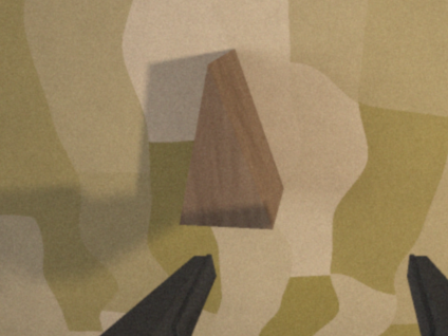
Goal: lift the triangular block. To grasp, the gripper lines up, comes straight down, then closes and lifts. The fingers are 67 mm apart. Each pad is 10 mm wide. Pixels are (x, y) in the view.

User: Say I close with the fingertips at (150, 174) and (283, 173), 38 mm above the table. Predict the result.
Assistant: It's held firmly, and lifts cleanly.
